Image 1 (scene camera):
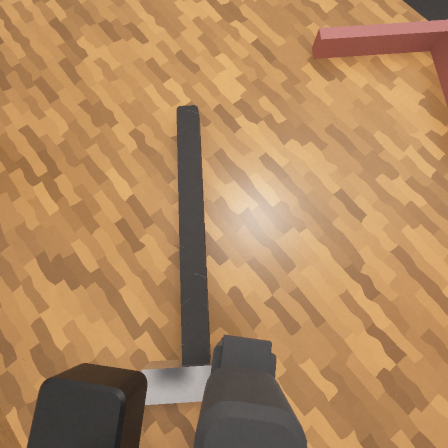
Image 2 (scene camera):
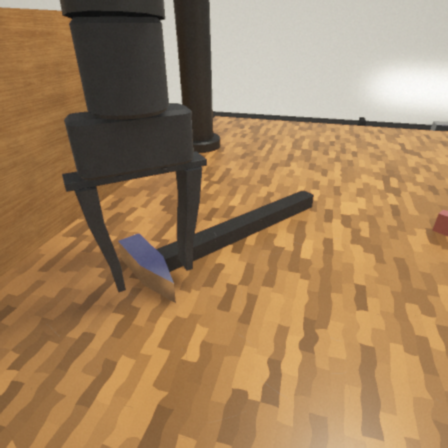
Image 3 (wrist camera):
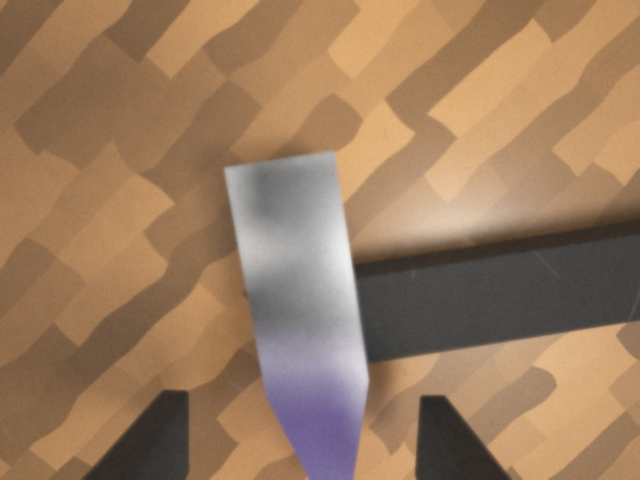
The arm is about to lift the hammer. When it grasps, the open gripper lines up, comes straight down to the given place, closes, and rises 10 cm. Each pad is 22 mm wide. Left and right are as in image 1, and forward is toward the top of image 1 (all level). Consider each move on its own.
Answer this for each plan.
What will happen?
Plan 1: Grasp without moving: It's held firmly, and lifts cleanly.
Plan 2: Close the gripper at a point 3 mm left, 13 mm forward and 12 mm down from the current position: It's held firmly, and lifts cleanly.
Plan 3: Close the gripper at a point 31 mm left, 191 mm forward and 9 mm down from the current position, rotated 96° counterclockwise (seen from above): It swings in the fingers, since they grip too far from its center of mass.
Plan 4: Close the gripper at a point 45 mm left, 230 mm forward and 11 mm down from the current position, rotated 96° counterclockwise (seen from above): It swings in the fingers, since they grip too far from its center of mass.
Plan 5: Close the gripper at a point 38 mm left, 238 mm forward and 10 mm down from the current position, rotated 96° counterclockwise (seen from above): It swings in the fingers, since they grip too far from its center of mass.
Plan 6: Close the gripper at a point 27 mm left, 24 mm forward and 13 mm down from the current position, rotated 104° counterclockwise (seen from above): A finger hits the hammer on the way in.
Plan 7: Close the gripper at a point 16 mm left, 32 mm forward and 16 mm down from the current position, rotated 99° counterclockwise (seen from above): It's held firmly, and lifts cleanly.
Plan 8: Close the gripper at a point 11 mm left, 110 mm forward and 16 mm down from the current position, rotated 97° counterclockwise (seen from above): A finger hits the hammer on the way in.
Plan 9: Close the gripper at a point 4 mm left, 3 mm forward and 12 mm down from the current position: It's held firmly, and lifts cleanly.
